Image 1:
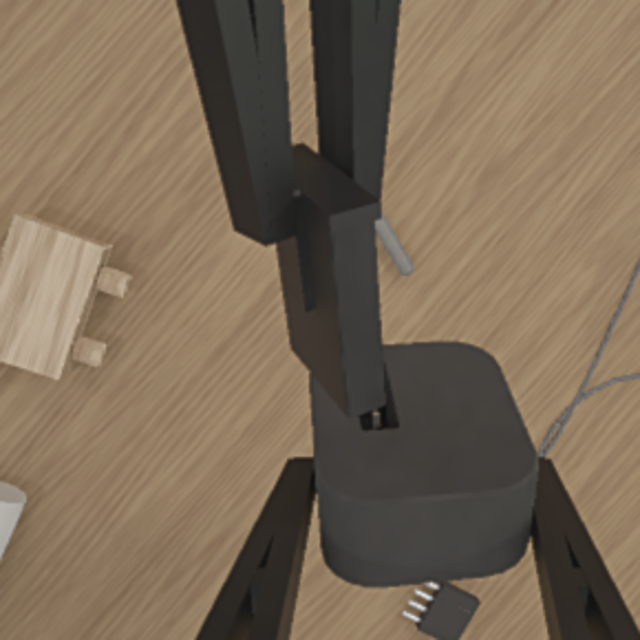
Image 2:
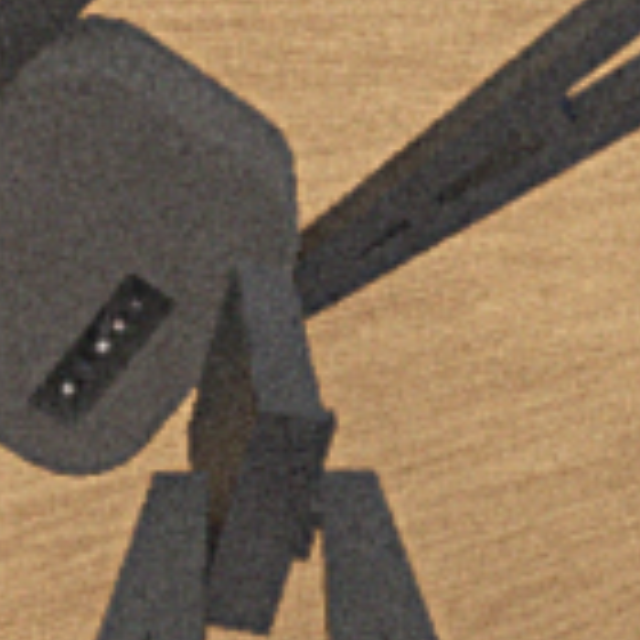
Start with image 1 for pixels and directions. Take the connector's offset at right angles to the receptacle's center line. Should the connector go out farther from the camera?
Yes
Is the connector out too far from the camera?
No
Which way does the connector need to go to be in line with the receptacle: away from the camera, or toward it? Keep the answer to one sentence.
It needs to go away from the camera.
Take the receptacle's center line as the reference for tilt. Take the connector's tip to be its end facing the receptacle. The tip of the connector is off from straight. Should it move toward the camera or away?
toward
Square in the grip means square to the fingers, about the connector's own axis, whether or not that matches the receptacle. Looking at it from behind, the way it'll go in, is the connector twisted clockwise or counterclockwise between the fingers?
clockwise
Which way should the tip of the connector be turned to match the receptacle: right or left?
Left
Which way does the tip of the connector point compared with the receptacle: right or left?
Right
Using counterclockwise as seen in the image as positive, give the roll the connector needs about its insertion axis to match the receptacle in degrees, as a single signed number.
-22.2
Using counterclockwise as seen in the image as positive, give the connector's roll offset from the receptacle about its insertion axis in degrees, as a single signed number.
22.2
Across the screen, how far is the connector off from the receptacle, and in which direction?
5.3 mm to the left
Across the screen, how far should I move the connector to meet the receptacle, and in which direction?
5.3 mm to the right
